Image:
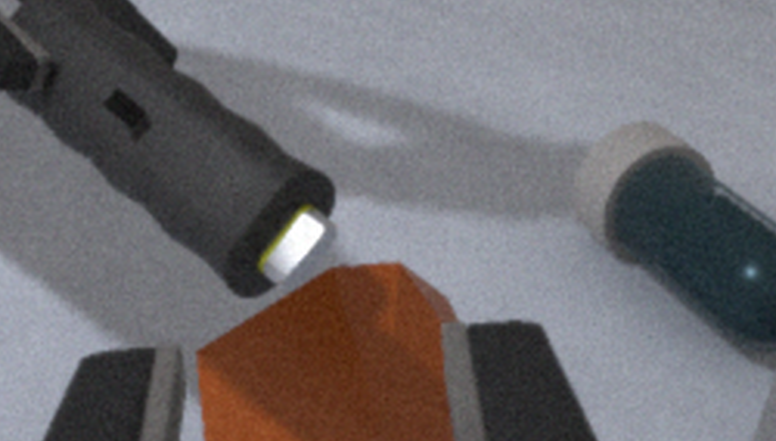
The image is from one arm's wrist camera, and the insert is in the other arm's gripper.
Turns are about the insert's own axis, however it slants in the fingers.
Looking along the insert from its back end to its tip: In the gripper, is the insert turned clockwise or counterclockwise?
counterclockwise
